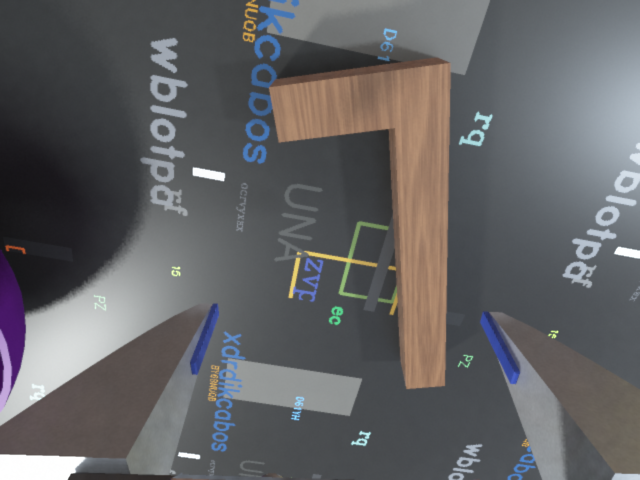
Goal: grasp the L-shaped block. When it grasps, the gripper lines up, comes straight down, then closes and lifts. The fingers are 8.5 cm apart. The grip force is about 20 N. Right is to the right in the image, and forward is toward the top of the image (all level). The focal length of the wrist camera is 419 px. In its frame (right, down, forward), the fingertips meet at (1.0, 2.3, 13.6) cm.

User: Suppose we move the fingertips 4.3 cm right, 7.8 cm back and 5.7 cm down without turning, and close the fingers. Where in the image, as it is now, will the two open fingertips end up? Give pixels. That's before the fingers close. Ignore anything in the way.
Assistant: (340, 359) and (500, 364)

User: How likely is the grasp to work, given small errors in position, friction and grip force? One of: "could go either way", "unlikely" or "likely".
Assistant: likely

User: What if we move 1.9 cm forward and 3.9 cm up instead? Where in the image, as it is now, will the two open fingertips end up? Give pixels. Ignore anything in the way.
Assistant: (168, 348) and (554, 359)

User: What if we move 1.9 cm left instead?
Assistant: (160, 308) and (422, 315)
